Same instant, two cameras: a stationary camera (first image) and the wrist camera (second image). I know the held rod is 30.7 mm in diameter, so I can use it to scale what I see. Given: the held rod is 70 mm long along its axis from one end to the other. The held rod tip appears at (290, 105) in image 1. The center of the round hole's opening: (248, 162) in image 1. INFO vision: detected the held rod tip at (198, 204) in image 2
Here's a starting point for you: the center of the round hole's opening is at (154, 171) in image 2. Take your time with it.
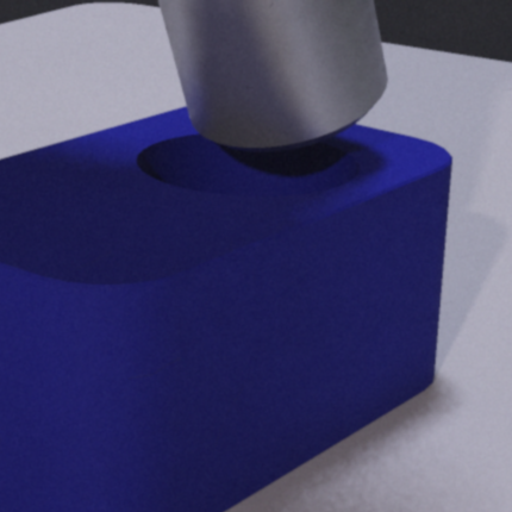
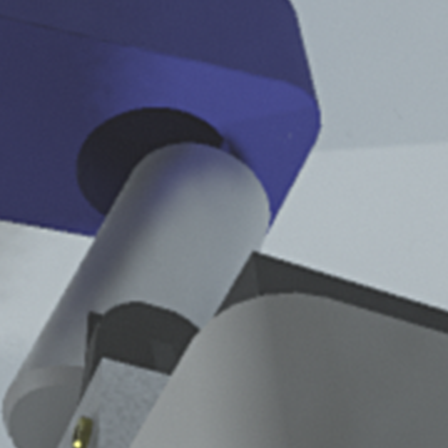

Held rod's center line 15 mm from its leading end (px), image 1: (270, 17)
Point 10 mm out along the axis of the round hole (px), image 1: (250, 96)
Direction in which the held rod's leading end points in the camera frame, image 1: [0.20, 0.81, 0.56]
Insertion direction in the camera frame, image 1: [-0.04, 0.93, 0.35]
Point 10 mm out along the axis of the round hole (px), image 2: (155, 203)
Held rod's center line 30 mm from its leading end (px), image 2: (160, 290)
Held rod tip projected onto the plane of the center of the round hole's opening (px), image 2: (197, 182)
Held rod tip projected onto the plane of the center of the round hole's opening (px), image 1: (288, 149)
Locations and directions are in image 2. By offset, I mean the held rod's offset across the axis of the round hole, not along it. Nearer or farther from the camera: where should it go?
nearer
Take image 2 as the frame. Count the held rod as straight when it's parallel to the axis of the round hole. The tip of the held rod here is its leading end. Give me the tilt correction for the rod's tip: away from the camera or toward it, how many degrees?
Toward the camera, 10°
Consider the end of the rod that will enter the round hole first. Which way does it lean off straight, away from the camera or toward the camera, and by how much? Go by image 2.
Away from the camera, 10°
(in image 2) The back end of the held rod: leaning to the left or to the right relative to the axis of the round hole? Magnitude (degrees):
Left, 17°
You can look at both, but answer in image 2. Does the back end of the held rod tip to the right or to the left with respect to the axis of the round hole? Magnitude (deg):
Left, 17°
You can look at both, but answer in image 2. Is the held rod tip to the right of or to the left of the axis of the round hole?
Right
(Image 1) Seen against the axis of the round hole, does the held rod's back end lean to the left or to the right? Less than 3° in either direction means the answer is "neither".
Left
